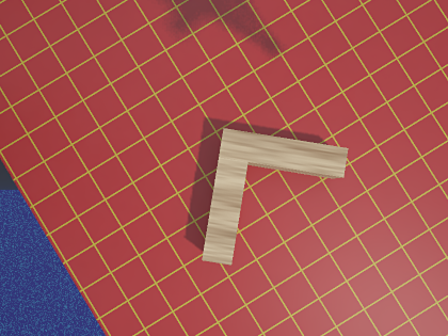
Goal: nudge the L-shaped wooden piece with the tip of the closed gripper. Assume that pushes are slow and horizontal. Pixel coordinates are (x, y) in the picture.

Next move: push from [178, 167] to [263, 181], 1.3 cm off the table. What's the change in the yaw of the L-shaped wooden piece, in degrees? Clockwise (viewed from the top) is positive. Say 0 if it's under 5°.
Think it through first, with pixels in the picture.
In the picture, it goes mostly right.
The center of mass is at [255, 179].
The push's line passes through the center of mass.
Pushing right, through the center of mass, slides it with almost no turn.
Answer: 0
